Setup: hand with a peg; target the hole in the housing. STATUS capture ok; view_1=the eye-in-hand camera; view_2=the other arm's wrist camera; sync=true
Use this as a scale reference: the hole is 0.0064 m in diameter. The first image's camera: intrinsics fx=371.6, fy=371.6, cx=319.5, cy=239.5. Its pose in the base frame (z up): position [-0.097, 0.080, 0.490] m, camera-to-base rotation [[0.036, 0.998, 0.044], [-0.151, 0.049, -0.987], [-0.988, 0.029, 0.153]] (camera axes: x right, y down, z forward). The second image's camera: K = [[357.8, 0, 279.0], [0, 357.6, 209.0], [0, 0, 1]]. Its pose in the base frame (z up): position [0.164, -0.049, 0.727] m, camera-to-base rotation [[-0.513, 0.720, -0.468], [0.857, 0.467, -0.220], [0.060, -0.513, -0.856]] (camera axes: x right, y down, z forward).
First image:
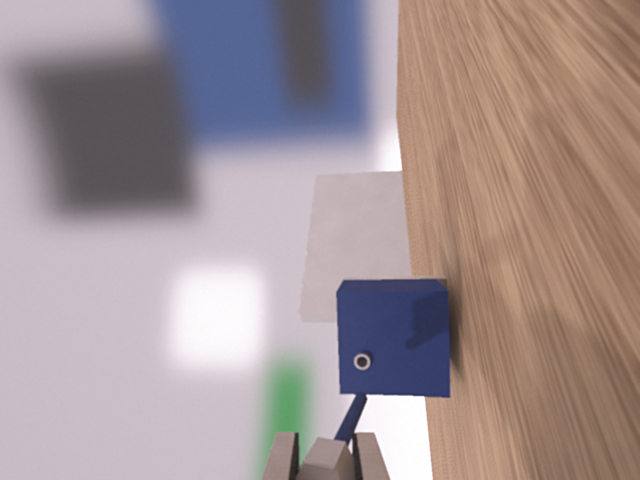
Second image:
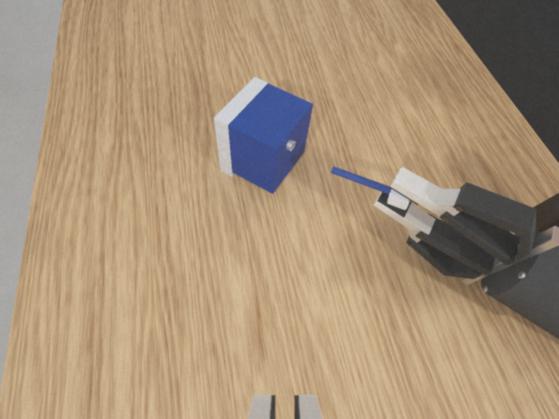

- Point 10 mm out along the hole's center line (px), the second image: [303, 151]
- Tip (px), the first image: [361, 398]
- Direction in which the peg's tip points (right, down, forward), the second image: [-0.86, -0.37, 0.35]
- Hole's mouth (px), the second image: [292, 146]
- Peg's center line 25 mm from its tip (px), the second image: [361, 180]
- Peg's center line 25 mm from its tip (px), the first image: [348, 425]
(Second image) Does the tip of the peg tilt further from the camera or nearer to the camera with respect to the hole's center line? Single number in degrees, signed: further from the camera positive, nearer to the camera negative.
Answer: 7
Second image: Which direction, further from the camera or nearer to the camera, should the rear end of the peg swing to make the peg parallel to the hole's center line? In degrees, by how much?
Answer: 7° further
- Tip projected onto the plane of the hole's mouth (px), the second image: [291, 149]
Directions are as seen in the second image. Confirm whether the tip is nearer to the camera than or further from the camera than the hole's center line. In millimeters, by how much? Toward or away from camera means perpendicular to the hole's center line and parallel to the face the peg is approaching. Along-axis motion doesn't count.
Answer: 0.7 mm nearer
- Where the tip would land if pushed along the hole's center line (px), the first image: [364, 366]
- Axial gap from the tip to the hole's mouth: 38.5 mm
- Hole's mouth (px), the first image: [362, 361]
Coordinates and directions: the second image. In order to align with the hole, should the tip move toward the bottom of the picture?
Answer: No
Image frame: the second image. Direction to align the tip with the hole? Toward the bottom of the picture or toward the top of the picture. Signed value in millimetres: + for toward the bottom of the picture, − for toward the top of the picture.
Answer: -2.7
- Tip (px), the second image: [332, 169]
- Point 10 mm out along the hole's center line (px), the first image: [361, 368]
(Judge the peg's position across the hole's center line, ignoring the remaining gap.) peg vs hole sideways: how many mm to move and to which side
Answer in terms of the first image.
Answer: 1.4 mm, left
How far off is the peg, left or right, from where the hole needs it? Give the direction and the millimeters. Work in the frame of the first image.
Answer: 1.4 mm right
